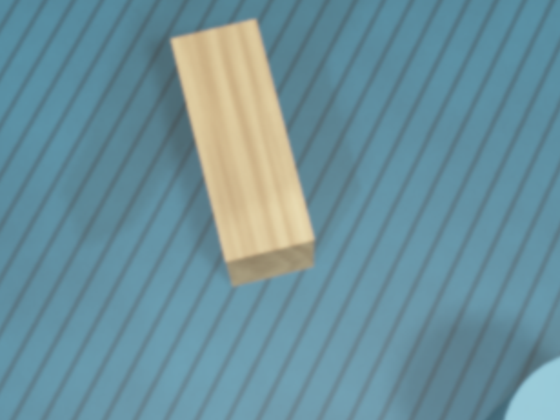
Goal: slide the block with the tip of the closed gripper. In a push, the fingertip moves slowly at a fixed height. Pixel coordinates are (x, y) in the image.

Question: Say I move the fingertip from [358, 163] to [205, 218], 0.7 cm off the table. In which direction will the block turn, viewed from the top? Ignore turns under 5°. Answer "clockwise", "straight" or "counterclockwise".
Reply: clockwise
